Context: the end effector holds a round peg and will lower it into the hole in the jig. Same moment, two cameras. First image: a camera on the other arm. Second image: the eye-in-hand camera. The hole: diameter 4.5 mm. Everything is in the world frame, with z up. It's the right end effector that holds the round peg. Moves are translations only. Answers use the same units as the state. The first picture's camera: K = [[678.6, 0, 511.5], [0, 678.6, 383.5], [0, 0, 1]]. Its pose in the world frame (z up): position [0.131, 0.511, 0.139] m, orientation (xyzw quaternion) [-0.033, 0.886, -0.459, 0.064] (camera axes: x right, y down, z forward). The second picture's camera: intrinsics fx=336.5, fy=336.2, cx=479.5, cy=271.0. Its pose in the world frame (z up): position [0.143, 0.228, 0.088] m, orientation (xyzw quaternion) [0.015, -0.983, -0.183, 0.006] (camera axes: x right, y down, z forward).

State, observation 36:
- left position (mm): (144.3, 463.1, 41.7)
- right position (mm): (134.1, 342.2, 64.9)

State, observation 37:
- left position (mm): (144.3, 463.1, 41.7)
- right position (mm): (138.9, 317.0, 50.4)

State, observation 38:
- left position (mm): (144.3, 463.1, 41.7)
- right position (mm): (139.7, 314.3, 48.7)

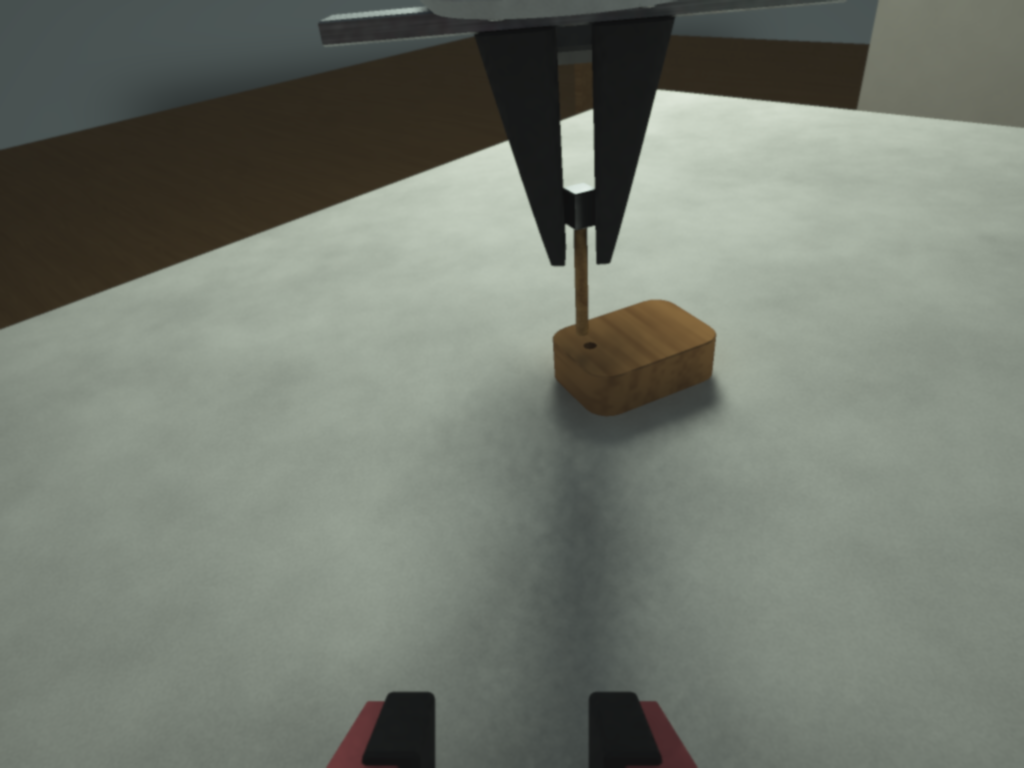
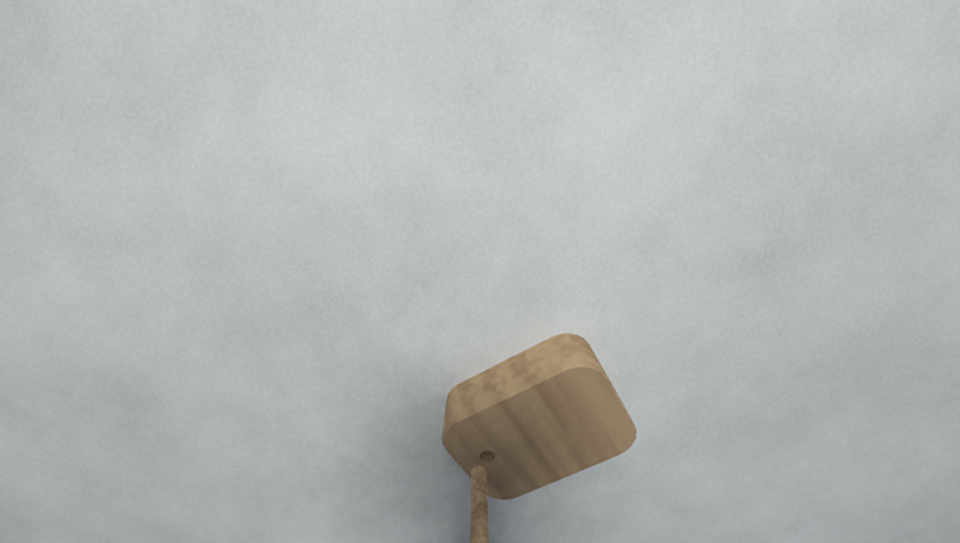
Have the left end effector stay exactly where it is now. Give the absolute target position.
(144.3, 463.1, 41.7)
